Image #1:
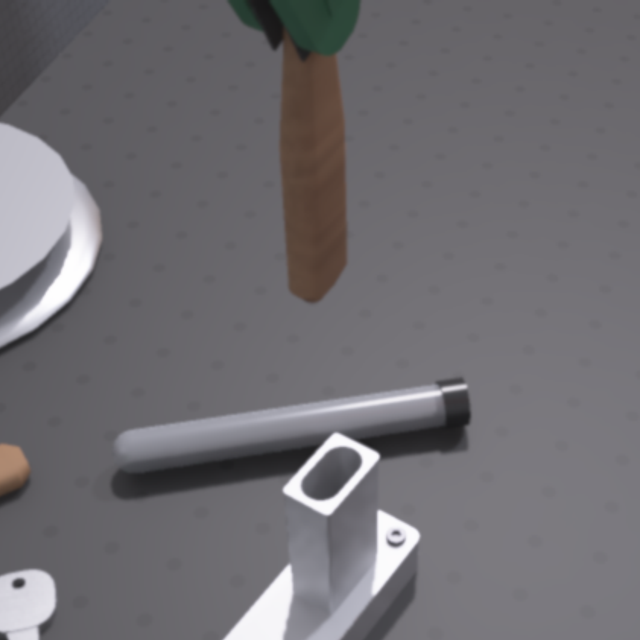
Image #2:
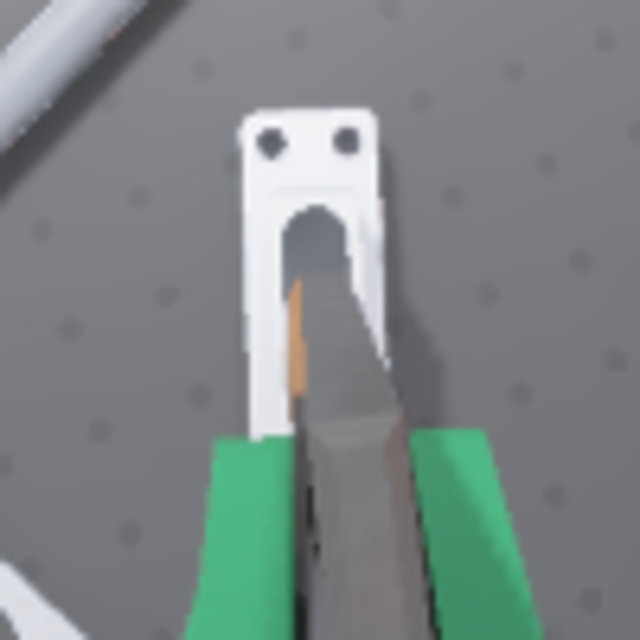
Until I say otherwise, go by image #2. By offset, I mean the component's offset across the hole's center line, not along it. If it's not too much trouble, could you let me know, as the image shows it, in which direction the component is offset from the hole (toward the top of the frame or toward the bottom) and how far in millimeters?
Toward the bottom of the frame, 2.2 mm
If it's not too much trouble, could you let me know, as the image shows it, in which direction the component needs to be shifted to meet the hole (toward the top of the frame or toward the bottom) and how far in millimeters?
Toward the top of the frame, 2.2 mm
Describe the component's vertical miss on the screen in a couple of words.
Too far down
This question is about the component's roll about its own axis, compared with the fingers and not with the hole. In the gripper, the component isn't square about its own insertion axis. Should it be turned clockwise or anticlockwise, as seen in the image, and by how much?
clockwise, 5.0°
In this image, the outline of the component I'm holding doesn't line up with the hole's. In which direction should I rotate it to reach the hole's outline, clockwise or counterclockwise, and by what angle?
Clockwise, 4.6°.
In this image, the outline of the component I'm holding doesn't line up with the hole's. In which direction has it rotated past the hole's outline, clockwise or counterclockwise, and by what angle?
Counterclockwise, 4.6°.
